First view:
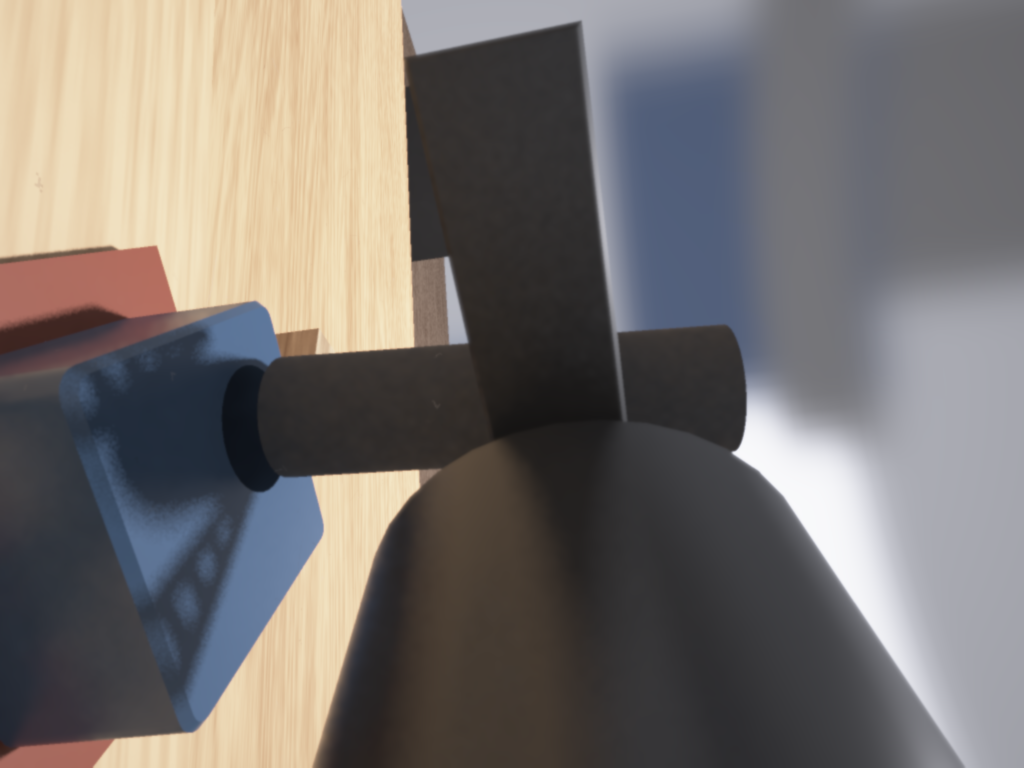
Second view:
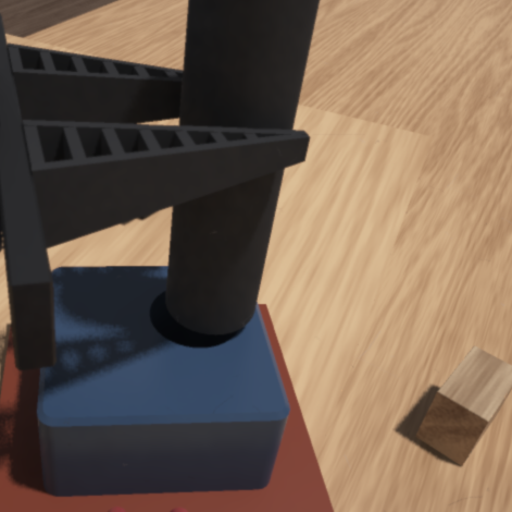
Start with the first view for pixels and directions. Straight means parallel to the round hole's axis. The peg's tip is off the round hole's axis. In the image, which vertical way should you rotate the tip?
Down
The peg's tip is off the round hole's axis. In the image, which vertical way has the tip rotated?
Up
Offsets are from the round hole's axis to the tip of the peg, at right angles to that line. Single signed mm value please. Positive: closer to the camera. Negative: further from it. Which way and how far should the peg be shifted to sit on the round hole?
3.8
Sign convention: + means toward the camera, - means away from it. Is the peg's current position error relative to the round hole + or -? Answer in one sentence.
The error is -.
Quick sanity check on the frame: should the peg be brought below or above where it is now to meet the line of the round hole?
Below
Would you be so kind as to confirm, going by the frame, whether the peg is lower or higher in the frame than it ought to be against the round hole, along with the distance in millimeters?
Higher, 1.6 mm
